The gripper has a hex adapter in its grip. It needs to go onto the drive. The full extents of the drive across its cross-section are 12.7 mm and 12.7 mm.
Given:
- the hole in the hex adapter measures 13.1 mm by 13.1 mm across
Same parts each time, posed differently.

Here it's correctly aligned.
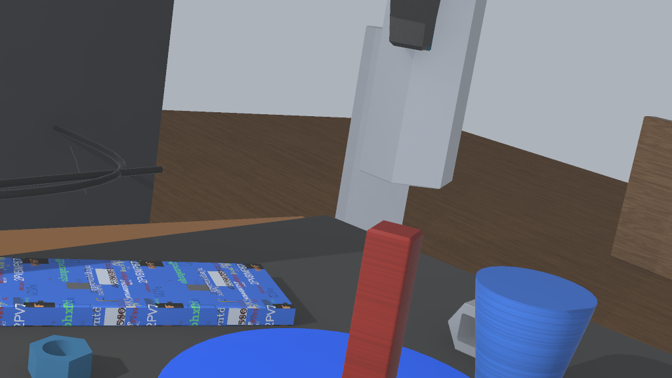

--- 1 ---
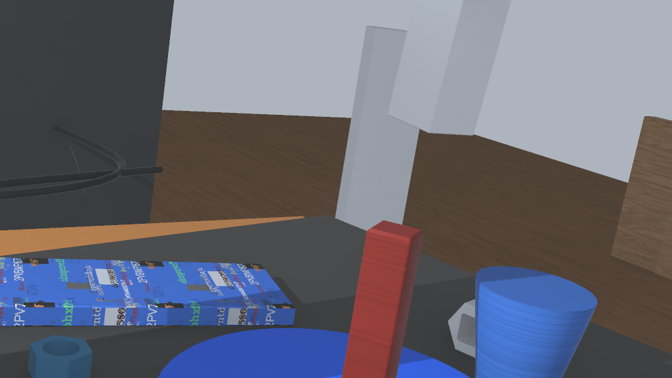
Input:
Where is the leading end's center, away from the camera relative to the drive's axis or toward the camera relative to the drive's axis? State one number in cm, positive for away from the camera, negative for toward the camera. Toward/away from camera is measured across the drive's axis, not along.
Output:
-0.1
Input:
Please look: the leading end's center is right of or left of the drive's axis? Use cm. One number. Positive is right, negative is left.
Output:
0.4
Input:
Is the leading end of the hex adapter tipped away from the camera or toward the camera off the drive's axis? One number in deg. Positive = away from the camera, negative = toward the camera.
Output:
10

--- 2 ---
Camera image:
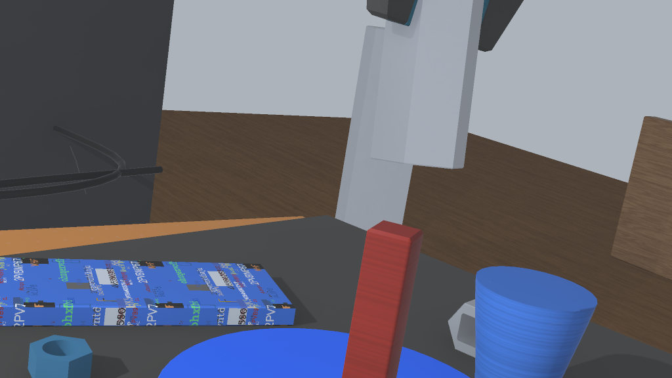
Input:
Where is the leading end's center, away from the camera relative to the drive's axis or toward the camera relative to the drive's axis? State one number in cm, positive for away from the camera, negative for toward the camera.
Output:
0.2
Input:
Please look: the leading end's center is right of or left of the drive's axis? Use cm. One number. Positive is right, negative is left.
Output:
0.2
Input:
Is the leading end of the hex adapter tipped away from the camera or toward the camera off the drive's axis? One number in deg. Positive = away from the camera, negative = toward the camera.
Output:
-8

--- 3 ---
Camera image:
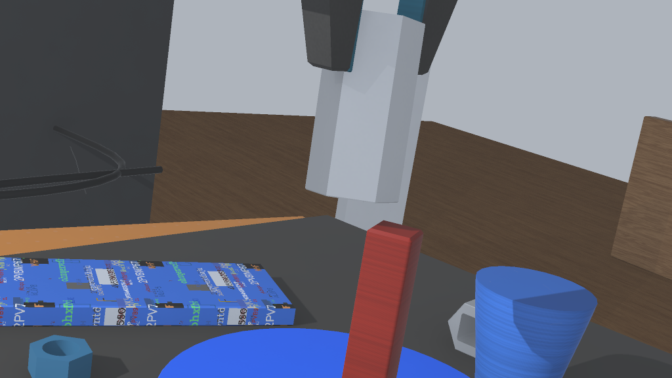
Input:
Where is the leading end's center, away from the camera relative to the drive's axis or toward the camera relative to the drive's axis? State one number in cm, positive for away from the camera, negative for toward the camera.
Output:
0.3
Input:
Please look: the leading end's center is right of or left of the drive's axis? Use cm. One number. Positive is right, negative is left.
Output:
-1.3
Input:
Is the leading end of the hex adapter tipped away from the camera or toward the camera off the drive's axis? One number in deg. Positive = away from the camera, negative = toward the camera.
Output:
-8
